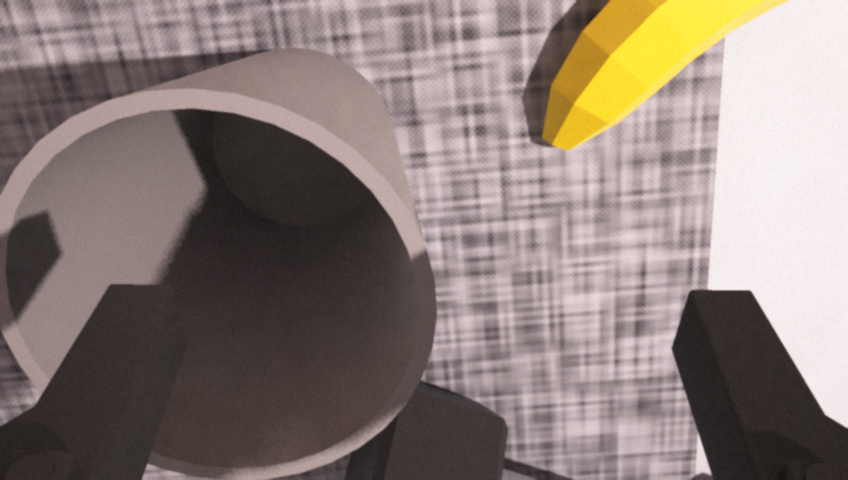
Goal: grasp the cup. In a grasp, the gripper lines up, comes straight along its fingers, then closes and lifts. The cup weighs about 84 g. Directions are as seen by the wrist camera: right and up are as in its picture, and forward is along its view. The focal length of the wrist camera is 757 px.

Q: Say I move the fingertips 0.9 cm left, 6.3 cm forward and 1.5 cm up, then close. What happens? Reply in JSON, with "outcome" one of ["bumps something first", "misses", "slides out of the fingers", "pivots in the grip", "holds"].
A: {"outcome": "holds"}

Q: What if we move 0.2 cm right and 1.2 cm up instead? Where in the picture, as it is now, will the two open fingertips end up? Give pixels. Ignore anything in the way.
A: (196, 228) and (696, 232)

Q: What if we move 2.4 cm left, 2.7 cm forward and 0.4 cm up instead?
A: (92, 280) and (488, 283)

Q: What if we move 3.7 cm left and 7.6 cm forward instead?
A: (125, 284) and (414, 287)

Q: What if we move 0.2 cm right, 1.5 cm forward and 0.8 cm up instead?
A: (220, 257) and (657, 261)

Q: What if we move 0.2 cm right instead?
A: (193, 316) and (693, 321)

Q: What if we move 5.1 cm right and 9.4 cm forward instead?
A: (491, 280) and (755, 282)

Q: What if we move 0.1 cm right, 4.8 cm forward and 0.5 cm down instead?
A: (263, 316) and (606, 319)
